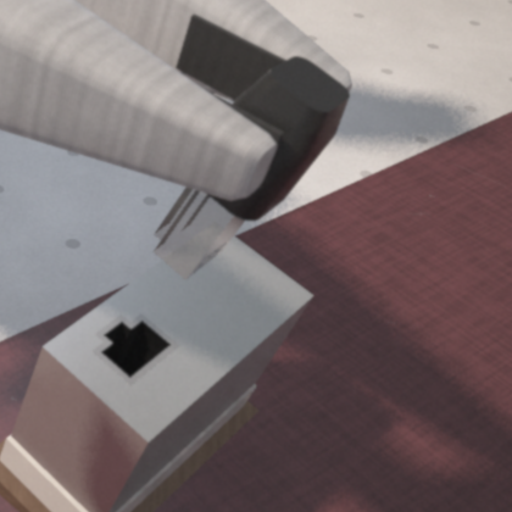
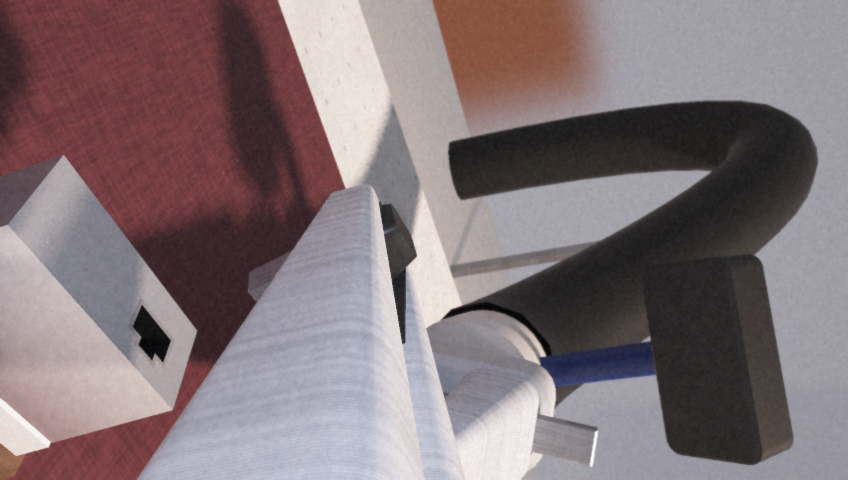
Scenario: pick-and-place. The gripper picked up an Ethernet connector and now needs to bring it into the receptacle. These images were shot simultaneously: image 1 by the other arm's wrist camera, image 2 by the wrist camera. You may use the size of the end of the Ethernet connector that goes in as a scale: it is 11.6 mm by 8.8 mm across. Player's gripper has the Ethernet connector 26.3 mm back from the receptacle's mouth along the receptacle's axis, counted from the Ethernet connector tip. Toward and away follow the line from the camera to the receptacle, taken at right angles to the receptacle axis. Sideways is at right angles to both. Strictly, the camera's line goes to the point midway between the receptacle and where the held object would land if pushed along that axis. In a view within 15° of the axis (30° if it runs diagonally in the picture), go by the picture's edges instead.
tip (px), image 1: (187, 252)
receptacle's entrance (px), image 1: (136, 348)
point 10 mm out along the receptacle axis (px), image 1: (152, 313)
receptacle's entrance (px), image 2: (152, 333)
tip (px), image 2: (263, 299)
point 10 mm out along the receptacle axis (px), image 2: (193, 321)
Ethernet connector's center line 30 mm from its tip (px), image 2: (386, 238)
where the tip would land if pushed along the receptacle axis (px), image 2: (153, 331)
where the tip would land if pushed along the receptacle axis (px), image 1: (139, 351)
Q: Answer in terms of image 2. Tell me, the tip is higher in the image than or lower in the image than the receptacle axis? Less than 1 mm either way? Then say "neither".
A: neither
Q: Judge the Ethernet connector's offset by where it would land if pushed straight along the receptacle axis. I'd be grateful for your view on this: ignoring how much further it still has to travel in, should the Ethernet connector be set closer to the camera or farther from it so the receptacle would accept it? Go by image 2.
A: closer
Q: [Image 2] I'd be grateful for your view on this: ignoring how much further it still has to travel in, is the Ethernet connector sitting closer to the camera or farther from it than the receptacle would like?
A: farther
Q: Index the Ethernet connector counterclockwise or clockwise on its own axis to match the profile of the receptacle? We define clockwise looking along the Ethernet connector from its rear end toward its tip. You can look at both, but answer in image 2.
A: clockwise
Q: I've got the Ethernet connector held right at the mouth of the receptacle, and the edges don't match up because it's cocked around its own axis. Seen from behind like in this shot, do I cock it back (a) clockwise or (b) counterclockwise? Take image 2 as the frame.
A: a
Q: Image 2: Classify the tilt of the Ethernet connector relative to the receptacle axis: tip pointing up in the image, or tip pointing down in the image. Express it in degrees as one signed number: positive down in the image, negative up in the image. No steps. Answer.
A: 10
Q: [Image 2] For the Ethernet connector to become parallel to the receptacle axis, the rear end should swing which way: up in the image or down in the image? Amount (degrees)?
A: down, 10 deg
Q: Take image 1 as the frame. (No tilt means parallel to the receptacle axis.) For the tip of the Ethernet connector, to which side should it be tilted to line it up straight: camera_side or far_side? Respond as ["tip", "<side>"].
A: ["tip", "far_side"]
